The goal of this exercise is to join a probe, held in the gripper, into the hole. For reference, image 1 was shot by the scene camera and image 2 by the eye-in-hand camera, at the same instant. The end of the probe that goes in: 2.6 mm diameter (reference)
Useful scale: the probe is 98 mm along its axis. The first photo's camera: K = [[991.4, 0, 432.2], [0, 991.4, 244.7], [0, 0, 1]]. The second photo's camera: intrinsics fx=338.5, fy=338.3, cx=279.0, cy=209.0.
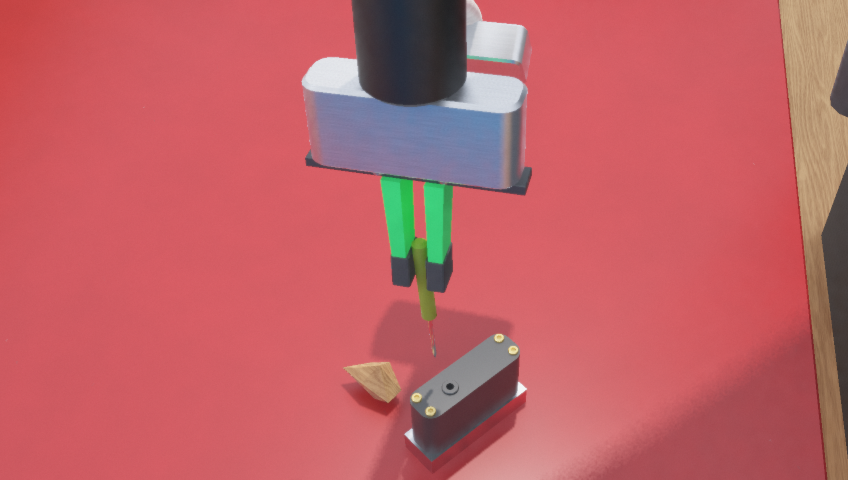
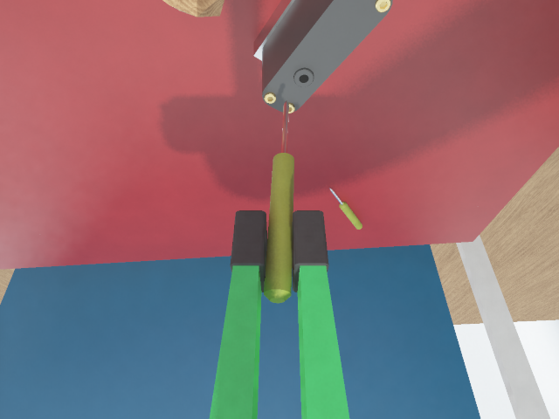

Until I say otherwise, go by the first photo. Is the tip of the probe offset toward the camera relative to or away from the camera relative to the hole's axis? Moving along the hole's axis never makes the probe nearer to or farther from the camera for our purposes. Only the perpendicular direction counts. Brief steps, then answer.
The first photo: leading end at [435, 357], hole at [450, 386]
The second photo: leading end at [286, 100], hole at [303, 78]
Let g be the gap along the axis, d the offset away from the first photo's camera, and s the offset to the right in the first photo
s ≈ -8.4 mm
In the first photo it looks 17.5 mm out along the axis: 0.57 g + 0.82 d + 0.01 s = 17.5
In the second photo it looks 8.5 mm out along the axis: 0.6 g - 0.79 d - 0.11 s = 8.5
Solving: g = 21.3 mm, d = 6.6 mm
So: away
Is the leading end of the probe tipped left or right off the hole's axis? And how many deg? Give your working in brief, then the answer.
Leading end at [435, 357]
50 mm back along its center line: [427, 301]
If it were straight, that would be at [432, 304]
The difference has a component of 4.9 px left
At about 1.76 px/mm, that's 4.9 / 1.76 = 2.8 mm
Its tail end leans asin(2.8 / 50) = 3° that way, so its leading end points right
So: right, 3 deg
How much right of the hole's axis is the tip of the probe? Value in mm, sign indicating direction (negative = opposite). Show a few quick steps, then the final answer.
Leading end at [435, 357], hole at [450, 386]
Gap along the axis ≈ 21.2 mm
Pushed straight in, it lands at [436, 378]
Its miss has a component of 13.7 px left
Scale that way ≈ 1.62 px/mm
Offset = 13.7 / 1.62 = 8.5 mm
So: -8.5
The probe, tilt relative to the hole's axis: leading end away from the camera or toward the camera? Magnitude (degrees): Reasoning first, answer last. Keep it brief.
If it were straight, the probe would be seen about 37° from end-on
It's seen about 40° from end-on
Its tail end leans 40 - 37 = 3° away from the camera, so its leading end points toward the camera
So: toward, 3 deg
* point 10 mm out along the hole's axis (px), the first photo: [449, 377]
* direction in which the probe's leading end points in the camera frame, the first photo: [0.09, 0.72, 0.69]
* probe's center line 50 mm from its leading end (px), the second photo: [282, 181]
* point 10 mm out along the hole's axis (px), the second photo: [305, 91]
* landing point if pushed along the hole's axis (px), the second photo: [284, 72]
